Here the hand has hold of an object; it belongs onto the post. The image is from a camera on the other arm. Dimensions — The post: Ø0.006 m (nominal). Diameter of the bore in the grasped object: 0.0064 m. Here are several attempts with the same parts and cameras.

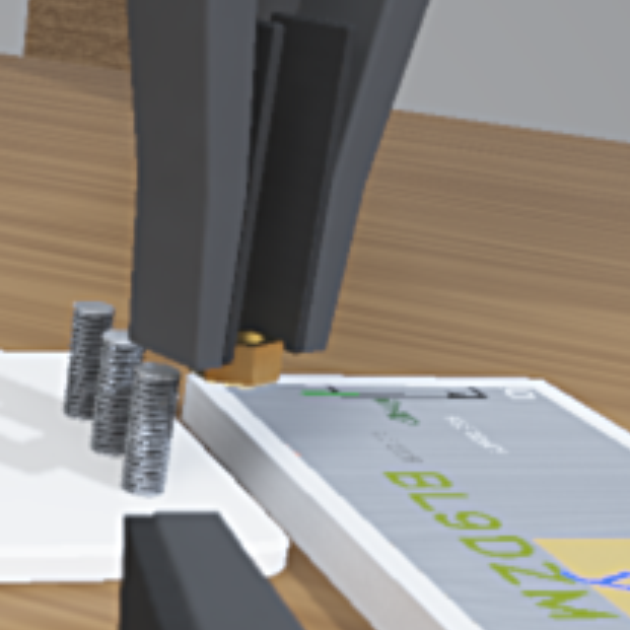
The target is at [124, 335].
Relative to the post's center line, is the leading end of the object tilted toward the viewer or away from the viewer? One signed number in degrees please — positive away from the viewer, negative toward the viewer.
-4.3
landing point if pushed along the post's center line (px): [232, 382]
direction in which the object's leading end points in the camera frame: [-0.04, 0.96, 0.28]

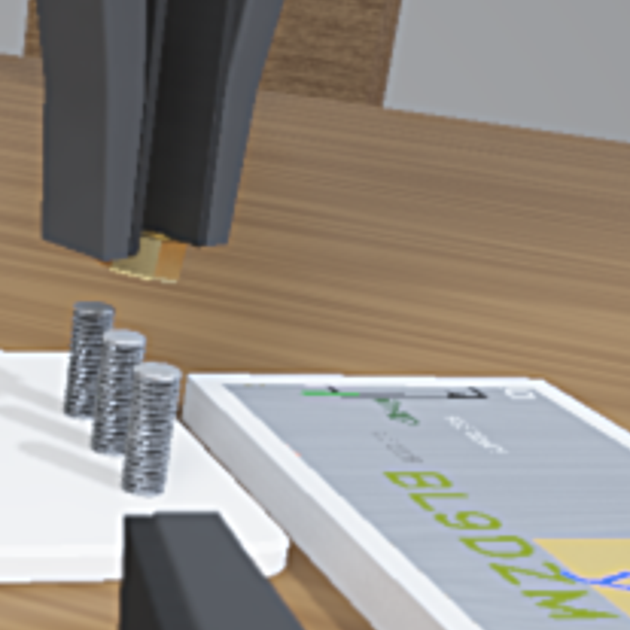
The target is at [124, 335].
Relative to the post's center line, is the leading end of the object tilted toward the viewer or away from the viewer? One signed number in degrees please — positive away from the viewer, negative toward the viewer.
-7.0
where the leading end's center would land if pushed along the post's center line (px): [128, 334]
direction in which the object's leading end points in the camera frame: [-0.21, 0.95, 0.25]

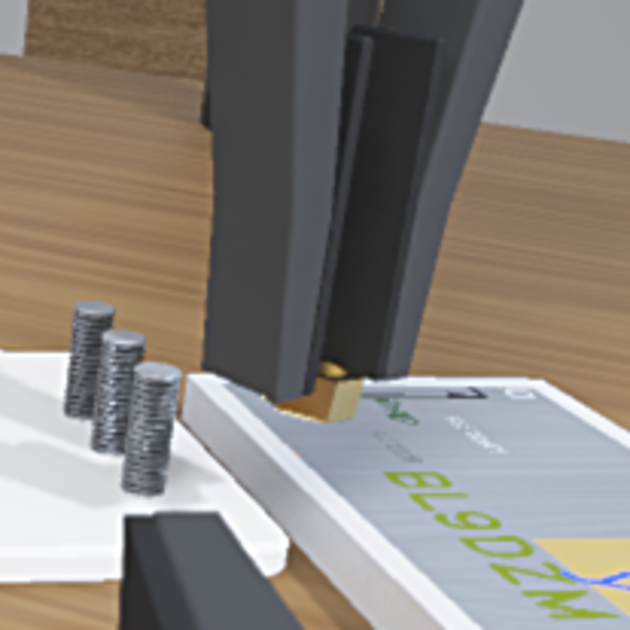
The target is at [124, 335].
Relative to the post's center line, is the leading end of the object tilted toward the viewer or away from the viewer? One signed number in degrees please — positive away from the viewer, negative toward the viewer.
-2.8
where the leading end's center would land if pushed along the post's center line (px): [304, 413]
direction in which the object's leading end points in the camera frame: [-0.19, 0.93, 0.33]

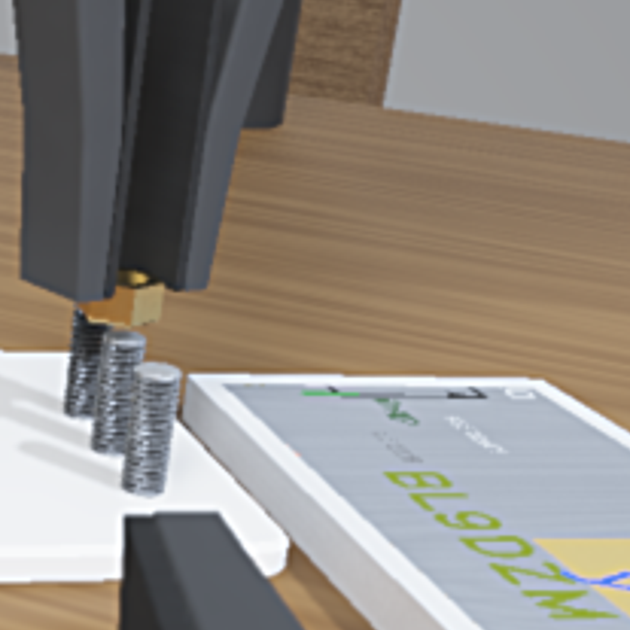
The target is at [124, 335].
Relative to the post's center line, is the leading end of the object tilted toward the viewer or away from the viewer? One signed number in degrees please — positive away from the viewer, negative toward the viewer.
1.0
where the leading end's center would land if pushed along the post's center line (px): [114, 337]
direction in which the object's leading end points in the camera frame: [-0.08, 0.92, 0.37]

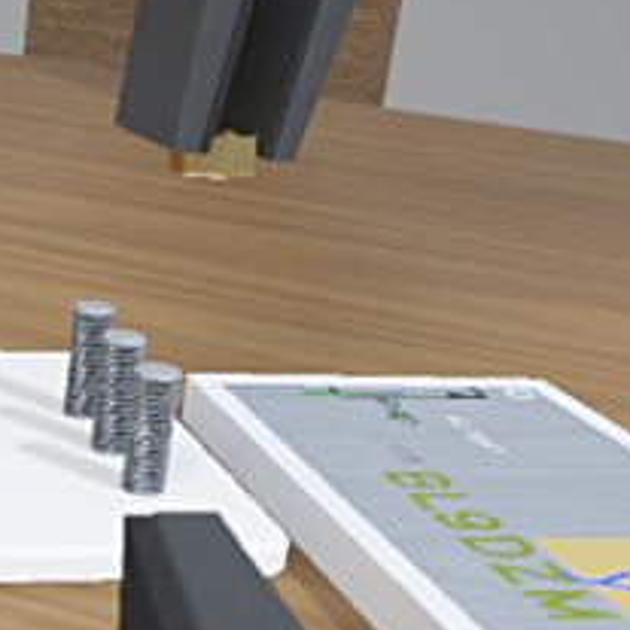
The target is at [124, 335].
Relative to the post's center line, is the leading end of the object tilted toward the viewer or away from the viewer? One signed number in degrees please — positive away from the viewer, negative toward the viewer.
-4.0
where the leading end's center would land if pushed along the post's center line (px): [188, 328]
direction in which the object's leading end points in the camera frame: [-0.03, 0.96, 0.28]

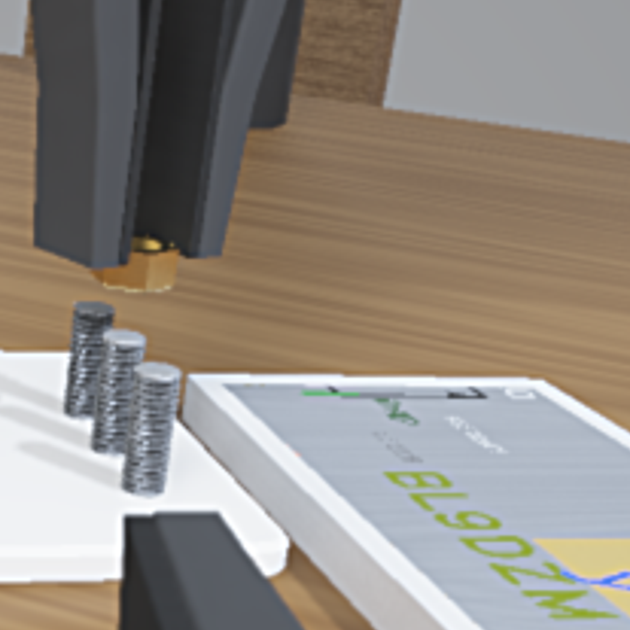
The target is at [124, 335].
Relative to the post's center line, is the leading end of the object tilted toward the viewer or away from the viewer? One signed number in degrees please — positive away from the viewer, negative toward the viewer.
0.0
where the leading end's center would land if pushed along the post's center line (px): [124, 335]
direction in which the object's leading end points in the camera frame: [-0.09, 0.93, 0.36]

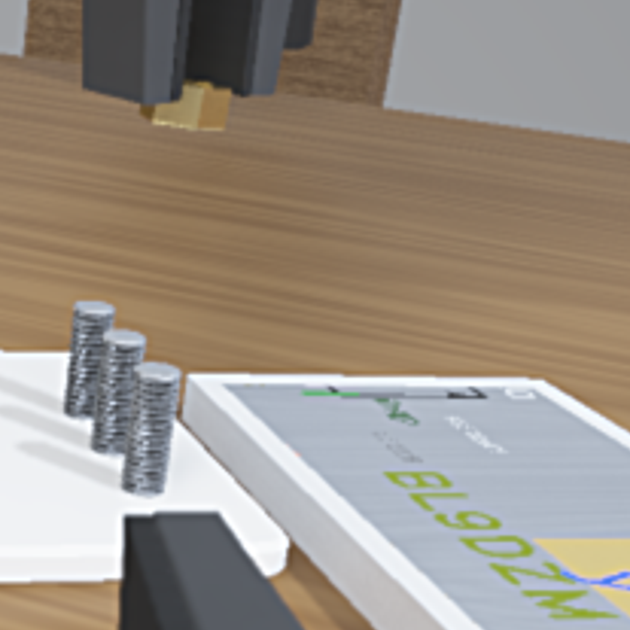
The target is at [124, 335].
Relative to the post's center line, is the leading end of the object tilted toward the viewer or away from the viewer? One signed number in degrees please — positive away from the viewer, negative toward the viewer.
-2.5
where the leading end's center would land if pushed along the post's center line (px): [153, 332]
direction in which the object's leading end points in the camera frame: [-0.14, 0.94, 0.32]

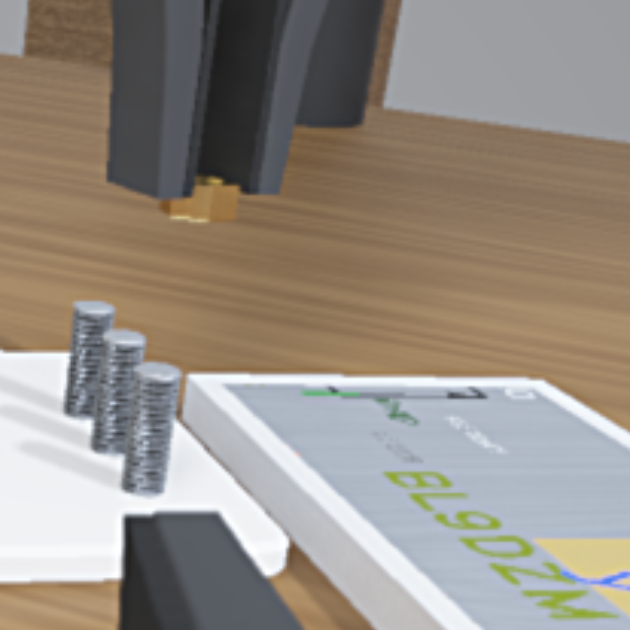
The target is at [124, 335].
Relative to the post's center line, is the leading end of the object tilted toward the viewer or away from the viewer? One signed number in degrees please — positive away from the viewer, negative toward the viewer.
-2.7
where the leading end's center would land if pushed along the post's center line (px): [184, 297]
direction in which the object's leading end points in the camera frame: [-0.09, 0.95, 0.31]
